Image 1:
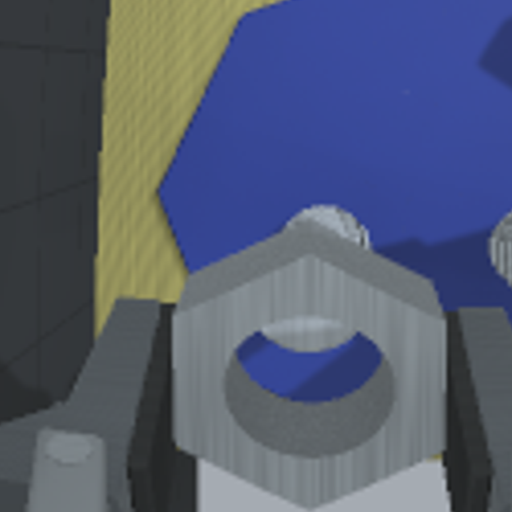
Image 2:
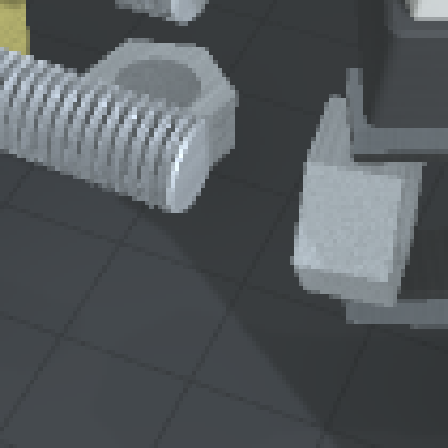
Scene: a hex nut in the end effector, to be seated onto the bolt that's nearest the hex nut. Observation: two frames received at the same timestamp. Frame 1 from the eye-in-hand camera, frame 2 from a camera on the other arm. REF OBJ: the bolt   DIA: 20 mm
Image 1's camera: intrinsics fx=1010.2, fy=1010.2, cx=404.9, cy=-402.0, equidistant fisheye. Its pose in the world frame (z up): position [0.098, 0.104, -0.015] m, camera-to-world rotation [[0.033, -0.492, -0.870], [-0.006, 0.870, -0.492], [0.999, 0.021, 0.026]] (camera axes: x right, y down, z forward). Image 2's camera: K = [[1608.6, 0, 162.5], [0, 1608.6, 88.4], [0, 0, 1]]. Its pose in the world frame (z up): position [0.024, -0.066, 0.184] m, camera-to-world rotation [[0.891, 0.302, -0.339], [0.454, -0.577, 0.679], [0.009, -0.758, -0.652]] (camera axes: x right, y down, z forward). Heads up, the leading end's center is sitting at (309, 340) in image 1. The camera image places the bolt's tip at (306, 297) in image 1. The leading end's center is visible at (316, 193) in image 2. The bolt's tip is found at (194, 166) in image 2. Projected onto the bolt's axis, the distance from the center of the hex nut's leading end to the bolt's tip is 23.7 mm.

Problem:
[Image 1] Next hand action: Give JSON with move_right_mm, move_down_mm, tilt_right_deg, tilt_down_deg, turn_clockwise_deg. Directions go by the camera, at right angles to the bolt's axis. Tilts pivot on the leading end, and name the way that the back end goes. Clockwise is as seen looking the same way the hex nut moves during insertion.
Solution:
{"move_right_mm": -1.8, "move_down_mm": -2.0, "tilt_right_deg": -3, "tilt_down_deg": -10, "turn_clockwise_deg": 0}
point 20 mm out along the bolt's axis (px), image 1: (297, 321)
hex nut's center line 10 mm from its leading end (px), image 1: (309, 368)
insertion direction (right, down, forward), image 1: [-0.03, 0.49, 0.87]
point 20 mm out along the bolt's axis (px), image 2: (292, 201)
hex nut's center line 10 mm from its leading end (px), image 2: (369, 203)
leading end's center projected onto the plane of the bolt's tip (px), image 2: (199, 153)
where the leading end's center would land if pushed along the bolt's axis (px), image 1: (318, 309)
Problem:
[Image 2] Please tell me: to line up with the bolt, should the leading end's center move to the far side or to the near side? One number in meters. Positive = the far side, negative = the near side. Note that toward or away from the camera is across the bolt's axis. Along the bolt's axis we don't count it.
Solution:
0.000
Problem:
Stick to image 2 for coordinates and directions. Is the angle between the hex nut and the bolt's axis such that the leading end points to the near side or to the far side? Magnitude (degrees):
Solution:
4° to the near side
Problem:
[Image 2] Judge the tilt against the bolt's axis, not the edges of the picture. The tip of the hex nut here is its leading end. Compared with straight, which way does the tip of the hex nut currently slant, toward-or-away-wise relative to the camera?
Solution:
Toward the camera
